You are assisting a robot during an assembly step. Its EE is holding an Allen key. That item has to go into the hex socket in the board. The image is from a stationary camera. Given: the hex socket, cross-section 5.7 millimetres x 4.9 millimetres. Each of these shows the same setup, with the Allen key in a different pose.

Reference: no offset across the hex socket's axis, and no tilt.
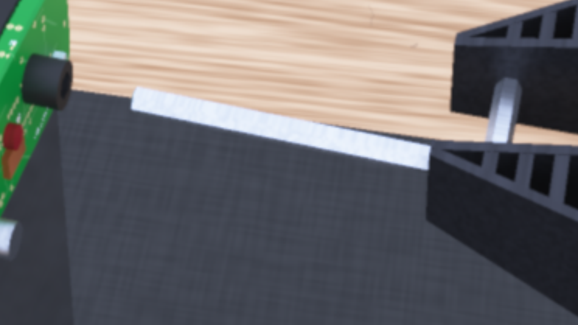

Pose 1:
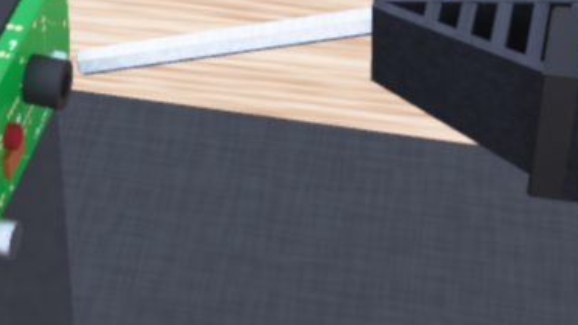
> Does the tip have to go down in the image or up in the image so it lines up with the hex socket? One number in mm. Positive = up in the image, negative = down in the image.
-4.7
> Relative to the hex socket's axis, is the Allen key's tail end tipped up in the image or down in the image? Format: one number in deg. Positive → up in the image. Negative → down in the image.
18
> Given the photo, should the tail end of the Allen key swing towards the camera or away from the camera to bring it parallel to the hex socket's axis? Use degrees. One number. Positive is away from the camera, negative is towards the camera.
6
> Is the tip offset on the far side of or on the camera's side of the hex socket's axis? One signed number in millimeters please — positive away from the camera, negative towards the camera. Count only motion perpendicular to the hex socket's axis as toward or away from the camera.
2.6
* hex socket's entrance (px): [65, 85]
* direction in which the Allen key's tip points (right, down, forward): [-0.95, 0.08, 0.29]

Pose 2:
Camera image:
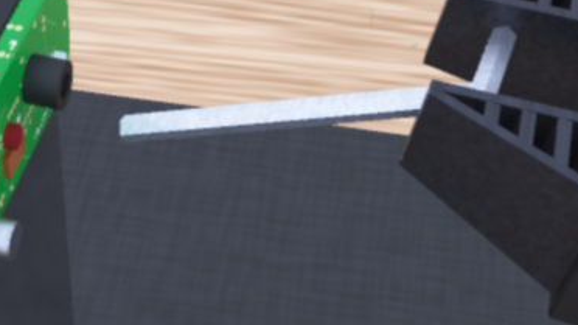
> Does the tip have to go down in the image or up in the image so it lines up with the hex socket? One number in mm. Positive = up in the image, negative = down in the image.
5.7
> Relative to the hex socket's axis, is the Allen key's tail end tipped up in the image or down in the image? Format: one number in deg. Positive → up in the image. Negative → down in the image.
15
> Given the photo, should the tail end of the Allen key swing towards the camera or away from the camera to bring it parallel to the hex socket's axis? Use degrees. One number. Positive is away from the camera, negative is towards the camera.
15
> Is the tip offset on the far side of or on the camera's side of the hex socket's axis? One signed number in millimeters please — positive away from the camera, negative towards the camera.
0.7
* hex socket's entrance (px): [65, 85]
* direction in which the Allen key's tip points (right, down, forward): [-0.91, 0.03, 0.42]

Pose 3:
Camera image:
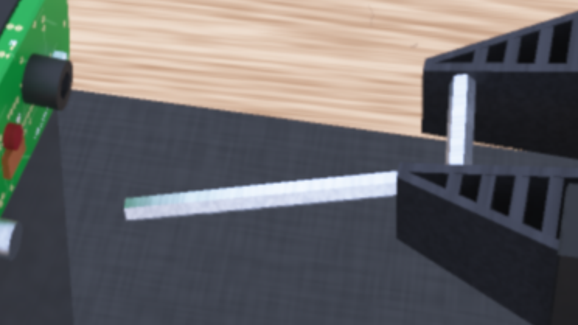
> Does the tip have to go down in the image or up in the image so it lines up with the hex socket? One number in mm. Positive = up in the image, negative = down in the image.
21.2
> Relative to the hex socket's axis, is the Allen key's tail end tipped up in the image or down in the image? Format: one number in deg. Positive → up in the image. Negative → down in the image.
17
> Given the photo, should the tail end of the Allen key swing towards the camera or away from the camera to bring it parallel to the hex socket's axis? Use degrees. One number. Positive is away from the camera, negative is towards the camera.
12
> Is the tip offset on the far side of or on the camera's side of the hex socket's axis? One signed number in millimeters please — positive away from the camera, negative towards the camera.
21.3
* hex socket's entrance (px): [65, 85]
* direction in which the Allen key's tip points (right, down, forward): [-0.93, 0.06, 0.36]

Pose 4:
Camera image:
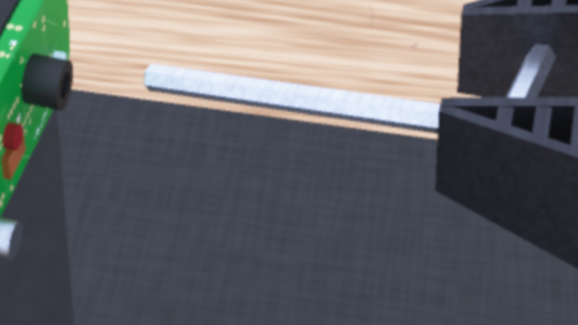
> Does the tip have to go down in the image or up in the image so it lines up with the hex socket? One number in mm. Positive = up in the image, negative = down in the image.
-4.6
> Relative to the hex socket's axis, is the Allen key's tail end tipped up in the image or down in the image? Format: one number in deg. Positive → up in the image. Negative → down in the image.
3
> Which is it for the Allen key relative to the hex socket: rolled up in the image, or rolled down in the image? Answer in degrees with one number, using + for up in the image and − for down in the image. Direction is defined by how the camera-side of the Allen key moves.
7
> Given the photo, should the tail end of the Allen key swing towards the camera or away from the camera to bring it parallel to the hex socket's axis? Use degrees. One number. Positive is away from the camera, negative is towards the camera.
14
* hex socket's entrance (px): [65, 85]
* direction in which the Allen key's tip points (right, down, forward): [-0.90, -0.19, 0.39]
